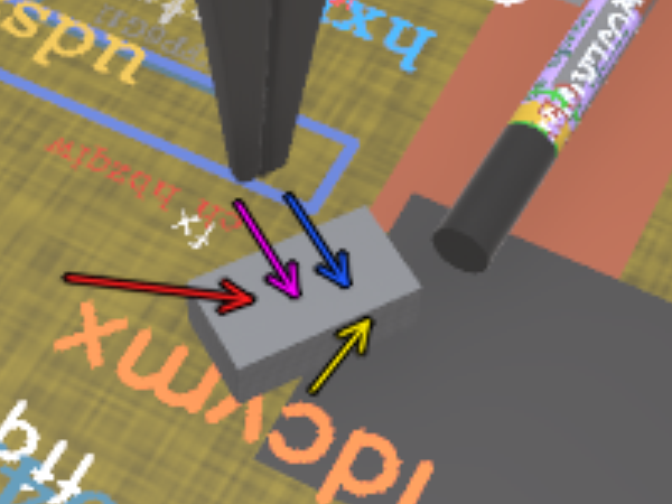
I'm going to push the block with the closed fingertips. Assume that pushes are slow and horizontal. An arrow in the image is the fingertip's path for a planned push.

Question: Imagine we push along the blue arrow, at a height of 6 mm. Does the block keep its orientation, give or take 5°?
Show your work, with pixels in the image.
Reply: The push goes from (288, 196) to (345, 283).
In the image, it goes mostly down.
The center of mass is at (302, 303). Projected to the push's height, it's at (302, 309).
The push's line passes right of the center of mass.
Pushing down, right of the center of mass, turns it clockwise.
Answer: No
